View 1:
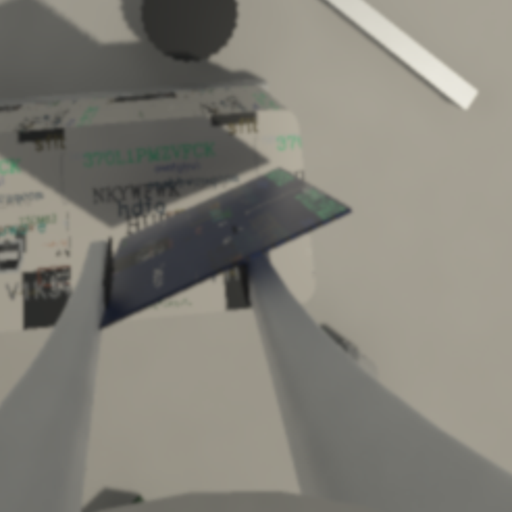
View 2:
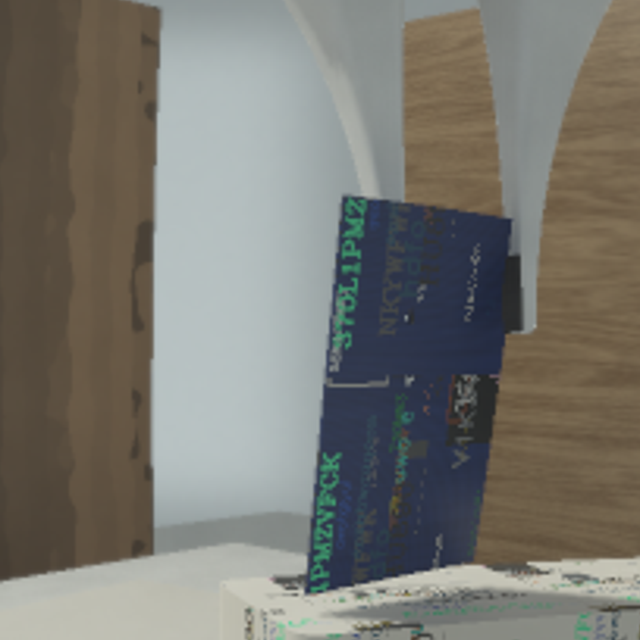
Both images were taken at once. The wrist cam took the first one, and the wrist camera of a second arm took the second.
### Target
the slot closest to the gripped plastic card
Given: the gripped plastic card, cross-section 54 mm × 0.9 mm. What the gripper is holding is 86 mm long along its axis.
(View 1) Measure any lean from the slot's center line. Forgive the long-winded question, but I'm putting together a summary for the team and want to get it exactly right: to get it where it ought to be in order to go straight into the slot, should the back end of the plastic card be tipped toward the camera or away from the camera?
Away
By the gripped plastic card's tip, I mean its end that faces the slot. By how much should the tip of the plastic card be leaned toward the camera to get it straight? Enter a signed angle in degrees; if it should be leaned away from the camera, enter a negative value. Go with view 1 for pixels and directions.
9°
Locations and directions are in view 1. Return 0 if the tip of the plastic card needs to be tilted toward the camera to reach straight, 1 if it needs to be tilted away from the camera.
0
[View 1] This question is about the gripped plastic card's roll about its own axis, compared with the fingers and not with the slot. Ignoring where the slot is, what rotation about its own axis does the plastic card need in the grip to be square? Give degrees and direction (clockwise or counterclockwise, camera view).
17° clockwise
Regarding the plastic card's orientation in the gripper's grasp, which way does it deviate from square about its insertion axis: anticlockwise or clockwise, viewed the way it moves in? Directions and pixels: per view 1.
Anticlockwise
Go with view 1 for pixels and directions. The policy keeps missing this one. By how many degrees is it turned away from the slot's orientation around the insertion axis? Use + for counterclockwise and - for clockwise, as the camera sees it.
18°
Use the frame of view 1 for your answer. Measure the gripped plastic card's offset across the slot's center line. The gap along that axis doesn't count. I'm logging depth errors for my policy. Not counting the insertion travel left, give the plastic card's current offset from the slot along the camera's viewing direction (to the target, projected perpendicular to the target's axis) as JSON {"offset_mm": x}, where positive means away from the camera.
{"offset_mm": -12.1}
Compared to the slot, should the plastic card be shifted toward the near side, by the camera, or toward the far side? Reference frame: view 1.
Toward the far side, 12.1 mm.
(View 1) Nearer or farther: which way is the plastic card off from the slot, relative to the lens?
Nearer
